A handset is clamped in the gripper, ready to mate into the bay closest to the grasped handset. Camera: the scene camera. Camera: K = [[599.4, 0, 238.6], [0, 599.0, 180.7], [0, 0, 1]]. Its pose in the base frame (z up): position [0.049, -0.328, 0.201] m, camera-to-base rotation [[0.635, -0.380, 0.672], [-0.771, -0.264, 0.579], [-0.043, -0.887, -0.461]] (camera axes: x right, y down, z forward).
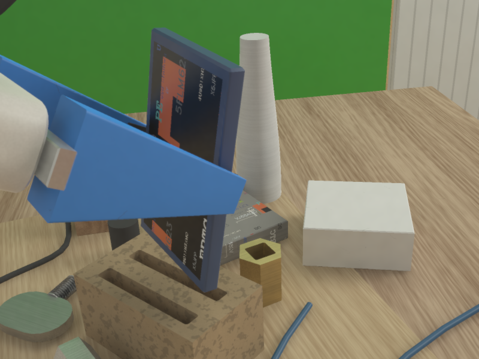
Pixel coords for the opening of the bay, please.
(175, 273)
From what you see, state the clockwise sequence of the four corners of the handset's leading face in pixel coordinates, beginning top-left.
(142, 227), (152, 225), (214, 289), (204, 292)
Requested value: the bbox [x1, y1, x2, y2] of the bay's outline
[127, 249, 228, 301]
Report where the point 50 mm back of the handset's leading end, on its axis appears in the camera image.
(184, 162)
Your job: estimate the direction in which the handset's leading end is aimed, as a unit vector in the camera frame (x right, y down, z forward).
[-0.12, 0.89, 0.44]
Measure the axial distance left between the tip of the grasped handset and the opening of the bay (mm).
14.7 mm
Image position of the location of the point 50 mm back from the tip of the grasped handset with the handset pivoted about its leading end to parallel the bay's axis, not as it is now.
(165, 162)
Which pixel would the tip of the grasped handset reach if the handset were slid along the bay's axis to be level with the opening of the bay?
(178, 281)
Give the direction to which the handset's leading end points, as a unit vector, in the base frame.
[-0.11, 0.12, -0.99]
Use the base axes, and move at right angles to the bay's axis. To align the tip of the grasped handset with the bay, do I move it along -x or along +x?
+x
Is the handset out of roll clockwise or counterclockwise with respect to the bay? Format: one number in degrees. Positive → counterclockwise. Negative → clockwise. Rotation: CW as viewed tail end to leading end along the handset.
-16
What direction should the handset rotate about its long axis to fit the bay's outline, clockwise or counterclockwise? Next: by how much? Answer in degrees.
counterclockwise, 16°
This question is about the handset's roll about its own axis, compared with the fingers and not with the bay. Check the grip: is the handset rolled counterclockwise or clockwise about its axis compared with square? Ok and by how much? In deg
counterclockwise, 1°
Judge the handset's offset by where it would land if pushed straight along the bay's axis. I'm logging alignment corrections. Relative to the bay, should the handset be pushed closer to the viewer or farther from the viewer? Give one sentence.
It should be pushed farther from the viewer.
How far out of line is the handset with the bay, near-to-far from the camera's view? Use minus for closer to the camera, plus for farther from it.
-6.5 mm
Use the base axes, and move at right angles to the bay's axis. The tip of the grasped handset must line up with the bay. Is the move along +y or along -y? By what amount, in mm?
+y, 5.7 mm
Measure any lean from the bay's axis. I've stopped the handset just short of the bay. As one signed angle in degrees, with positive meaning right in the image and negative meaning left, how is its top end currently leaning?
9°
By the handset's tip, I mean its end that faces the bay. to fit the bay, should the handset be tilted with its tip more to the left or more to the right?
right
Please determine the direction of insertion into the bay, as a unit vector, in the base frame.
[0.00, 0.00, -1.00]
